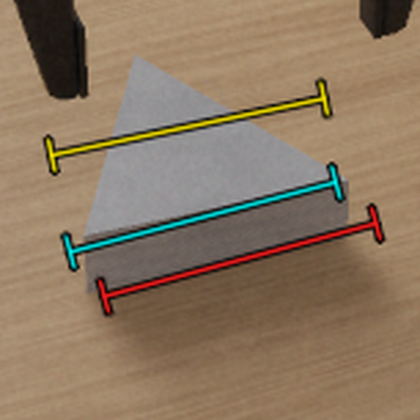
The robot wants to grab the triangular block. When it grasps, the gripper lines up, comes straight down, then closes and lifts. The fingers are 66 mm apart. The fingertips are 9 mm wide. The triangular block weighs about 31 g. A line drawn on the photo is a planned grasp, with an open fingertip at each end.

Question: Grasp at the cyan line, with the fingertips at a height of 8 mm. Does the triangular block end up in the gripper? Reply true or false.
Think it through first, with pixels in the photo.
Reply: Open fingertips: [70, 251] and [335, 182]
Way in: clear.
The fingers overlap it by 9 mm from their tips.
Width at the pads: 58 mm
Once gripped, the pads press on it about 25° from head-on.
Weight: about 31 g
Center of mass: [189, 182], 13 mm horizontally from the middle of where it's gripped
The pads can hold that.
Answer: true
